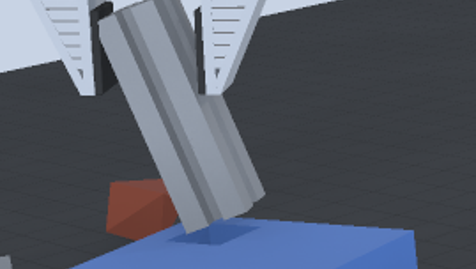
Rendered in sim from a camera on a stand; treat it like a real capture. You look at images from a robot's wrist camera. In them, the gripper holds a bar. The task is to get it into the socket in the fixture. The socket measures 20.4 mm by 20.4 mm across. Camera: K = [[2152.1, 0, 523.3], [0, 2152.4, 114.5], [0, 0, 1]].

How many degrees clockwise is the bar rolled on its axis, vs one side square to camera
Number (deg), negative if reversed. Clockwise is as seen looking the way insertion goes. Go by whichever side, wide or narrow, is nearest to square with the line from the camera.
+23
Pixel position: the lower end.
[226, 213]
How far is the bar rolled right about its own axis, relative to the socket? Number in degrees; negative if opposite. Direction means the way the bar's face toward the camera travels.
+21
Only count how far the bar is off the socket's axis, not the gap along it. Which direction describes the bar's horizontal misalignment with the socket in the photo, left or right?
Right
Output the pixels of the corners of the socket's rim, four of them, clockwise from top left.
[164, 241], [208, 223], [261, 226], [218, 245]
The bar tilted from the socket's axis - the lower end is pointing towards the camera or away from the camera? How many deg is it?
5° towards
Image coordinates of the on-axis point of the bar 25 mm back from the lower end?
[193, 137]
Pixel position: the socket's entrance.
[213, 234]
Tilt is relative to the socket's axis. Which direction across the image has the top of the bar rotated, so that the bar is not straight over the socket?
Left
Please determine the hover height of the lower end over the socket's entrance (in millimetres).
4.3
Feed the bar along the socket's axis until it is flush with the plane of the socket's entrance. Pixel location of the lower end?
[228, 227]
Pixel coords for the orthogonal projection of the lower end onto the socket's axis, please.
[211, 219]
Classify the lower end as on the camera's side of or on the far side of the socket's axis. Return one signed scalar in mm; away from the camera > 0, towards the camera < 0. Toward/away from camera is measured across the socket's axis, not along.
+5.4
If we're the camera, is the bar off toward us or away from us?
away from us
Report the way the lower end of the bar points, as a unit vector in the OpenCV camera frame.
[0.38, 0.91, 0.16]
